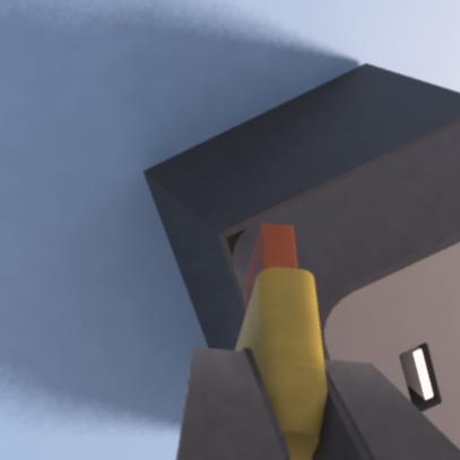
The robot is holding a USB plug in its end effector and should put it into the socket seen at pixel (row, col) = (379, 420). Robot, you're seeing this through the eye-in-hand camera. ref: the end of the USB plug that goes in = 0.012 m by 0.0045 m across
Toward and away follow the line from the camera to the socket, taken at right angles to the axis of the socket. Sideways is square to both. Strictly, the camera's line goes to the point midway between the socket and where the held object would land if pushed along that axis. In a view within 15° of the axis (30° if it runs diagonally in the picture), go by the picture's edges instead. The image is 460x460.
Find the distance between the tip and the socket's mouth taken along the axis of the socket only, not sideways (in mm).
4.7 mm
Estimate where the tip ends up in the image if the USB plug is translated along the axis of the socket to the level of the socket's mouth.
(254, 245)
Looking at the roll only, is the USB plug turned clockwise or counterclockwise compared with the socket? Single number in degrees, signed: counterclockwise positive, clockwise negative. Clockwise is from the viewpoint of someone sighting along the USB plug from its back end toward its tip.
-24
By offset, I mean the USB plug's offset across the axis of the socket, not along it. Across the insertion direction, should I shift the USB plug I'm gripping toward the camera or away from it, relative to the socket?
I should shift it away from the camera.
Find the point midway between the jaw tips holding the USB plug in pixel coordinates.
(273, 383)
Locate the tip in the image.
(267, 255)
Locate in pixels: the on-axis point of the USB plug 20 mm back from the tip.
(275, 358)
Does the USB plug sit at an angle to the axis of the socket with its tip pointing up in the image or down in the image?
up
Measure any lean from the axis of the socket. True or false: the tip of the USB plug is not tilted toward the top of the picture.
False
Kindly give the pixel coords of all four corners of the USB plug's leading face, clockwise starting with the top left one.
(260, 221), (293, 224), (273, 286), (243, 283)
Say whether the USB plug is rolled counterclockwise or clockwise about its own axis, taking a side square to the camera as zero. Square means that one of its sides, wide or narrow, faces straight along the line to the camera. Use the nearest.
clockwise
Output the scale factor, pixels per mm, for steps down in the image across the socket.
6.5
